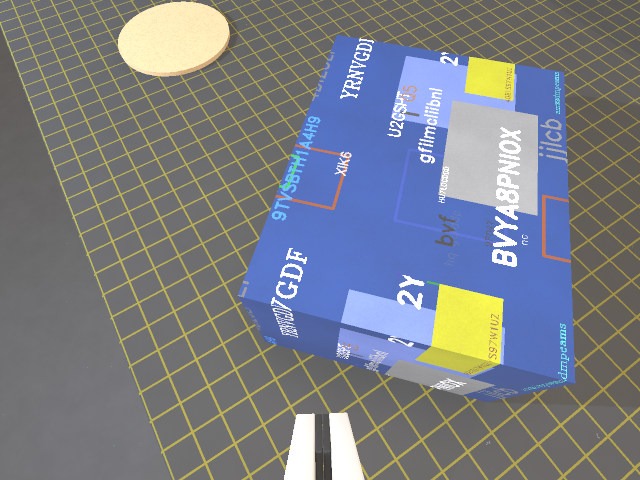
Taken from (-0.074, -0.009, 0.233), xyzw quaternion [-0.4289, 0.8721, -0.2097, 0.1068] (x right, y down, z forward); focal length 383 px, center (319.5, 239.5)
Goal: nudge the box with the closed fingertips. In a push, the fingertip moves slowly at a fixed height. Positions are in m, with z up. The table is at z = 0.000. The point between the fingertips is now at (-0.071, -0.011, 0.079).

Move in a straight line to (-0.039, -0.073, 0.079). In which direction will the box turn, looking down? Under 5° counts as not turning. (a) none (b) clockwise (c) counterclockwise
a

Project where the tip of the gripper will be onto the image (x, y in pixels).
(389, 264)

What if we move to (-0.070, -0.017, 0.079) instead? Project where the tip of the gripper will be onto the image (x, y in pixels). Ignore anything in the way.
(333, 415)

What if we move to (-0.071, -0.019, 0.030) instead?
(334, 418)

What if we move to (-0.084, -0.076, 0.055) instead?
(453, 356)

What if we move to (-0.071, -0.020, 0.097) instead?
(342, 407)

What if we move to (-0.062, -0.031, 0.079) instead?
(348, 372)

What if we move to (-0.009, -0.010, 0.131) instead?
(190, 242)

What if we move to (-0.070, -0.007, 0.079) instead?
(312, 432)
